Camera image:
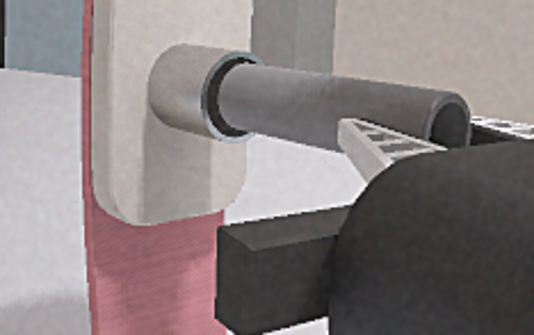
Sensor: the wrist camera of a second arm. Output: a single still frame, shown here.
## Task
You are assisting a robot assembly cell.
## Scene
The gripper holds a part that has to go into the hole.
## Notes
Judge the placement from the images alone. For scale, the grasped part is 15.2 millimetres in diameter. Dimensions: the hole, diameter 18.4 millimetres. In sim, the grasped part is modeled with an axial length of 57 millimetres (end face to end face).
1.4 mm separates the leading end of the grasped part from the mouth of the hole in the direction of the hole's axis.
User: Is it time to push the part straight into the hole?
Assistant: Yes. It's lined up and straight, so guide it straight in.
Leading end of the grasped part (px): (244, 96)
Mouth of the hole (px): (238, 97)
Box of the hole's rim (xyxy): [206, 57, 268, 137]
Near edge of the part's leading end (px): (219, 91)
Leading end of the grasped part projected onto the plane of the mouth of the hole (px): (240, 95)
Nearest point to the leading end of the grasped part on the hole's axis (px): (242, 98)
